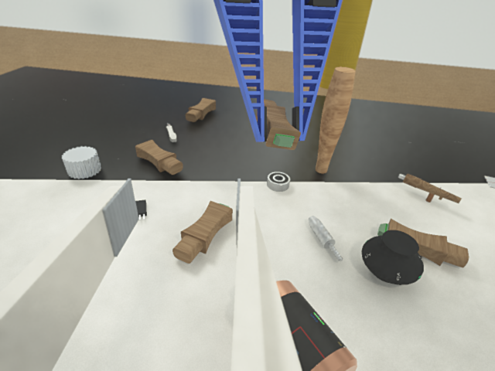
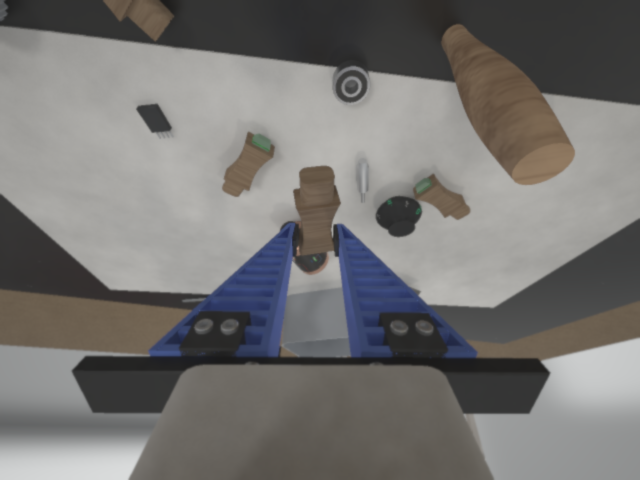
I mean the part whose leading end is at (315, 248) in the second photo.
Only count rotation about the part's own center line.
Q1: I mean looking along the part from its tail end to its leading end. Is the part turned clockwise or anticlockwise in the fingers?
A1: anticlockwise
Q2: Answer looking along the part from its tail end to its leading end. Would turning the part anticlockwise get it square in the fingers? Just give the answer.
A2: no
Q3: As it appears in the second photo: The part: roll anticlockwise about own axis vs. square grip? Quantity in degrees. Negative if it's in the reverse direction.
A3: 10
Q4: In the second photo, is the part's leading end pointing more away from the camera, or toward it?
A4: away
